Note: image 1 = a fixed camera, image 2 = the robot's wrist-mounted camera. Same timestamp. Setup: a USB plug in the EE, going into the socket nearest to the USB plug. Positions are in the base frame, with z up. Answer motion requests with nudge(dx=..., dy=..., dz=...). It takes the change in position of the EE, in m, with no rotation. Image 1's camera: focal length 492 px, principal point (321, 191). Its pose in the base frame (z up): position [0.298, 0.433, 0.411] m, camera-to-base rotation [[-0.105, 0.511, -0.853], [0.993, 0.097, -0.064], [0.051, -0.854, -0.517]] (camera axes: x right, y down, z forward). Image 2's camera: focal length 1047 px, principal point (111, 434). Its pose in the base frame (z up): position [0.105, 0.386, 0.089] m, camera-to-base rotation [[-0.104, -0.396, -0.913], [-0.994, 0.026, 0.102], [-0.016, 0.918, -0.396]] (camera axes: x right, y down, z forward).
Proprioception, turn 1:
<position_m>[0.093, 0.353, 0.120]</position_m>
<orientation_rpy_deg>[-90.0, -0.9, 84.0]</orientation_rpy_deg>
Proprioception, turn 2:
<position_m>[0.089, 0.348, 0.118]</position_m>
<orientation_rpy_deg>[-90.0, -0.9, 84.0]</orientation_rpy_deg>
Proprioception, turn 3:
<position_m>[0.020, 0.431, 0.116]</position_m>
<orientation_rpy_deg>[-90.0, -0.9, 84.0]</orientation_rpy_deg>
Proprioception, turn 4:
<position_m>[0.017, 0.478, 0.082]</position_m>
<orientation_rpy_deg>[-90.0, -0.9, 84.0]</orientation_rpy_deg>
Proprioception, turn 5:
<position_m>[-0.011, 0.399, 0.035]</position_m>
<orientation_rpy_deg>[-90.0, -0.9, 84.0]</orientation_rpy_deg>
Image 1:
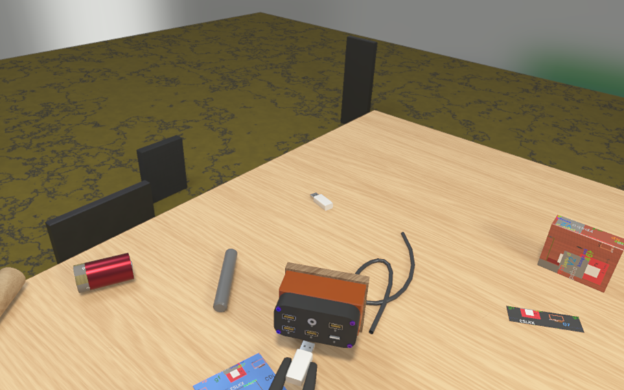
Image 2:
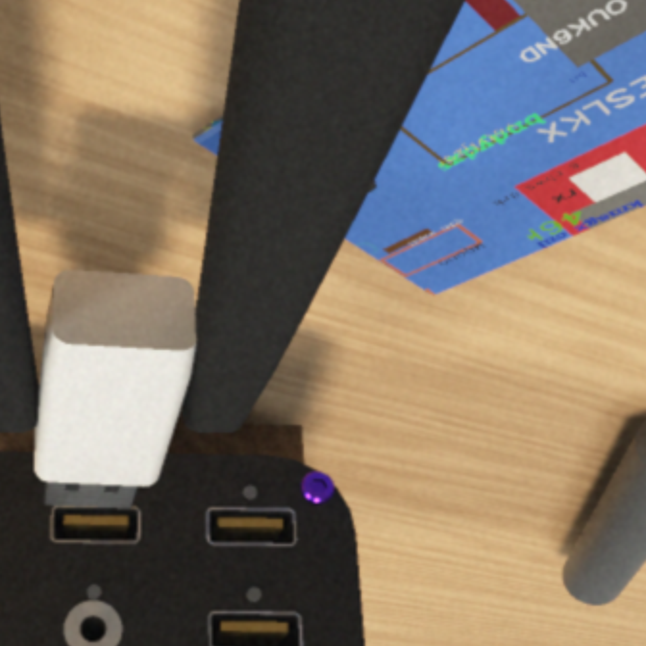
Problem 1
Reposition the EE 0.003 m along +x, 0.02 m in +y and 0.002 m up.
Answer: nudge(dx=0.003, dy=0.020, dz=0.002)

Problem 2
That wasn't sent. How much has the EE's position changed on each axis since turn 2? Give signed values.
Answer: [-0.100, 0.051, -0.083]
